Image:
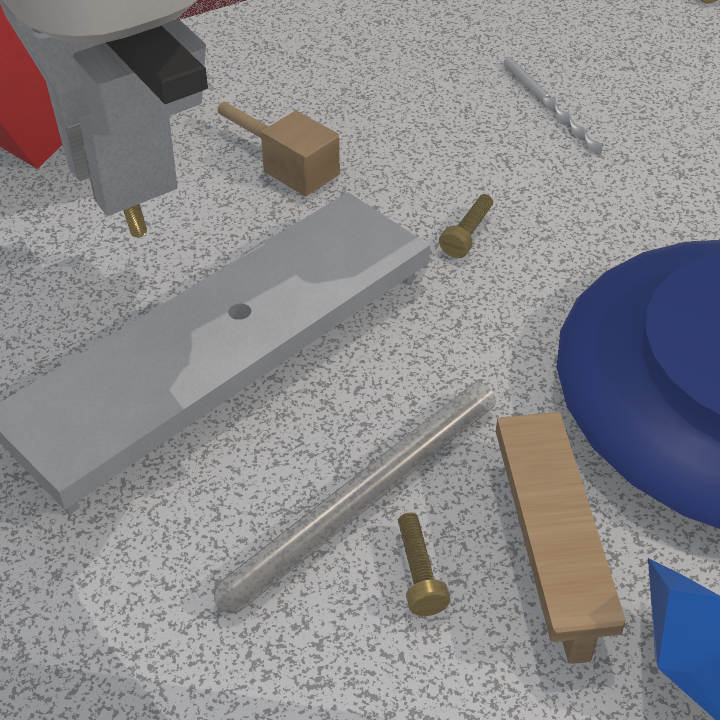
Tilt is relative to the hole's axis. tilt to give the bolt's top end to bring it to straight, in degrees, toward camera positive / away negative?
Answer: -5.1°
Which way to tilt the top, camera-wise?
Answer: Away from the camera.
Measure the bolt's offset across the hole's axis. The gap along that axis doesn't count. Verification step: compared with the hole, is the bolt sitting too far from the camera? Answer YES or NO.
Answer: YES
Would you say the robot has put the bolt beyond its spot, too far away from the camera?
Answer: Yes
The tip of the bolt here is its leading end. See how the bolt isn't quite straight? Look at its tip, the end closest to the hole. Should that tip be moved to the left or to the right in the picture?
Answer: Left
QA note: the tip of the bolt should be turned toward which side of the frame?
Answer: Left
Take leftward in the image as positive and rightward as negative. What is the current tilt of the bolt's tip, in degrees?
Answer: -4.2°
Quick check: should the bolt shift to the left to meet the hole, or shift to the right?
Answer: It should shift to the right.
